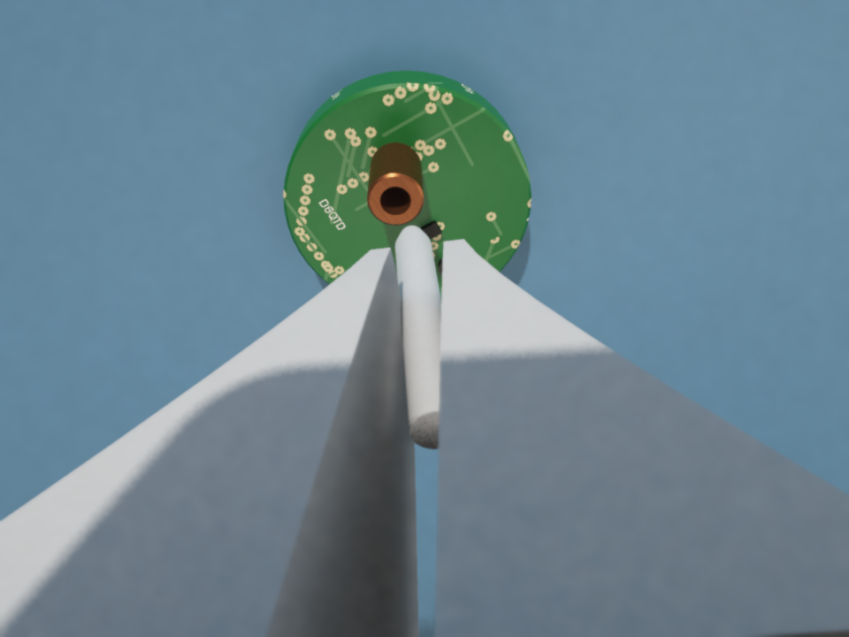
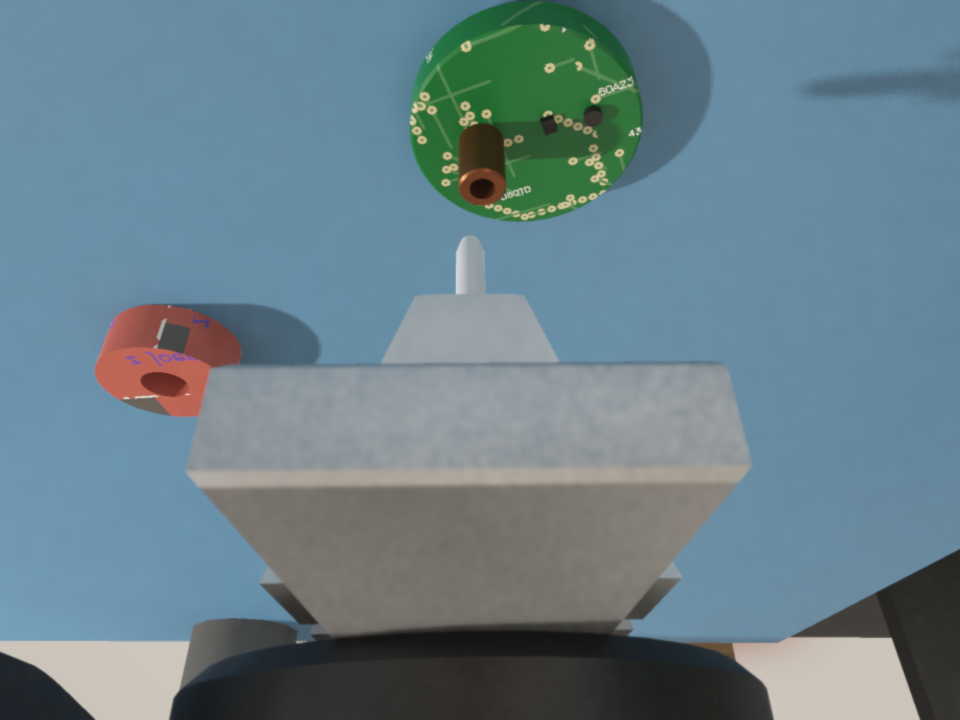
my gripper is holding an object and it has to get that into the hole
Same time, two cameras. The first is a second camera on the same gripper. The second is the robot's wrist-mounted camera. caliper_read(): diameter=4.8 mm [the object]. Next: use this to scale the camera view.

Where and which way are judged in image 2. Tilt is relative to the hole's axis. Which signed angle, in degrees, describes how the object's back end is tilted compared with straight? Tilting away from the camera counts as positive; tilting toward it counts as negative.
-3°
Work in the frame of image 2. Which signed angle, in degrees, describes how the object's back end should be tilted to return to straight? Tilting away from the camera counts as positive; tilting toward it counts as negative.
+3°
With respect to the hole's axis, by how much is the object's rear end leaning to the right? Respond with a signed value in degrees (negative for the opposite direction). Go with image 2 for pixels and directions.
0
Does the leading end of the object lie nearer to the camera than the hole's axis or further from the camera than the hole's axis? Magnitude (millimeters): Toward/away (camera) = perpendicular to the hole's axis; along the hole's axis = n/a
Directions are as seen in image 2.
Nearer, 2.8 mm
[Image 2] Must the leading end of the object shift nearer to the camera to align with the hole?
No
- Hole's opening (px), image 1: (395, 201)
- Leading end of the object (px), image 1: (411, 236)
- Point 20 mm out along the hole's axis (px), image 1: (394, 266)
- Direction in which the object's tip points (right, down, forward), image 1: [-0.08, -0.58, 0.81]
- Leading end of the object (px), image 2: (470, 242)
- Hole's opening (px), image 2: (482, 189)
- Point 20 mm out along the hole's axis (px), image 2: (484, 267)
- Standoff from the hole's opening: 16.7 mm
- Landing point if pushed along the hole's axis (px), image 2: (469, 177)
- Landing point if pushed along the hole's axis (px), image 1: (410, 184)
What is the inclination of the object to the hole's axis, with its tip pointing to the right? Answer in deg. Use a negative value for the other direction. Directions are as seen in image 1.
-3
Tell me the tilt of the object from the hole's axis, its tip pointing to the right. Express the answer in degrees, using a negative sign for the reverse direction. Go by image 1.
-3
